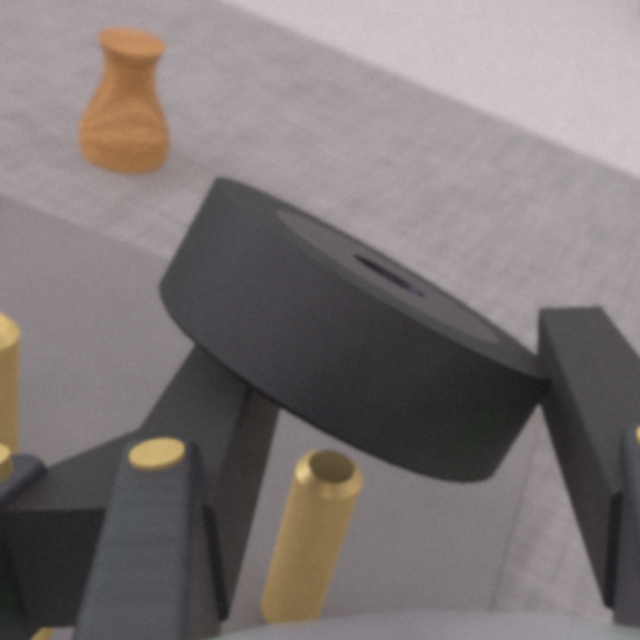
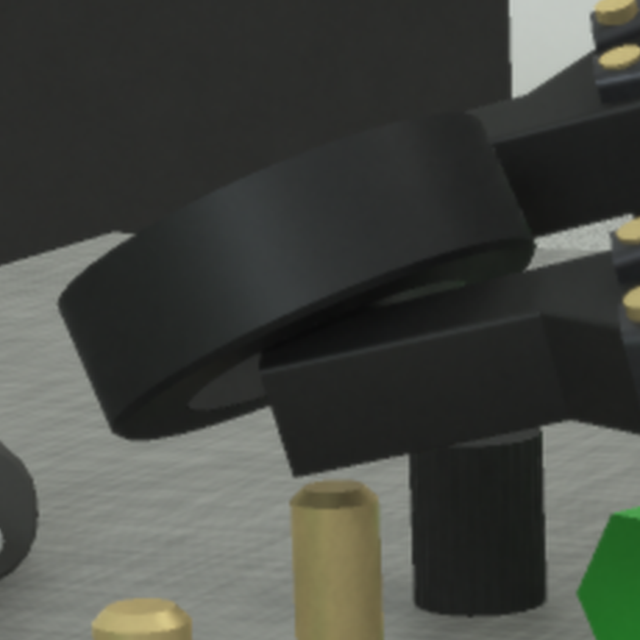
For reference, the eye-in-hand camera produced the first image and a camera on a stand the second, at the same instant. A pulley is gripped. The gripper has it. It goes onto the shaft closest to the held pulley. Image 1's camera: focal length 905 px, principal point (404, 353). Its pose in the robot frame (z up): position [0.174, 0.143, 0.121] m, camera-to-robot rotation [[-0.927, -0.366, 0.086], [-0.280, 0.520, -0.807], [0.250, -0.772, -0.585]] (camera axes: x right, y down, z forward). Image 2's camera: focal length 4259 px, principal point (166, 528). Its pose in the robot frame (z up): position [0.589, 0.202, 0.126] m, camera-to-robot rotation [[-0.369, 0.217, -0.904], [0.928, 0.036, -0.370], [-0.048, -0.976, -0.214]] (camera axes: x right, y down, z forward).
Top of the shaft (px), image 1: (331, 466)
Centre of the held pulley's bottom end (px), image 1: (330, 377)
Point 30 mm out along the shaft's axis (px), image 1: (384, 284)
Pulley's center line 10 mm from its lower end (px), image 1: (370, 308)
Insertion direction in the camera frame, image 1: [-0.25, 0.77, 0.58]
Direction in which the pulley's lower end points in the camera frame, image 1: [-0.50, 0.85, 0.17]
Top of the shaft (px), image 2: (333, 486)
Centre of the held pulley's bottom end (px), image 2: (327, 346)
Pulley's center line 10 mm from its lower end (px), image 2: (287, 257)
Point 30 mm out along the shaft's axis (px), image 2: (322, 195)
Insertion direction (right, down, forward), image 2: [0.05, 0.98, 0.21]
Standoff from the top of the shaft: 15.1 mm
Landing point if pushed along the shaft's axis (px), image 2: (332, 492)
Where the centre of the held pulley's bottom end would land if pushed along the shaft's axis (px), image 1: (307, 462)

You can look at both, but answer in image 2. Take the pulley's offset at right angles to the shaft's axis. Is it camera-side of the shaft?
Yes.

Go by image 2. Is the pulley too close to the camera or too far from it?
Too close

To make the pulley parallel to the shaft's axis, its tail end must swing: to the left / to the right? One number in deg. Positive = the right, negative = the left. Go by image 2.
21

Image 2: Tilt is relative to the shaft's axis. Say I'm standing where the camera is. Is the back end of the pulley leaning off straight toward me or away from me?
Away

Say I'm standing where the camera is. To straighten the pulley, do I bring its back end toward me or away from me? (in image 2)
Toward
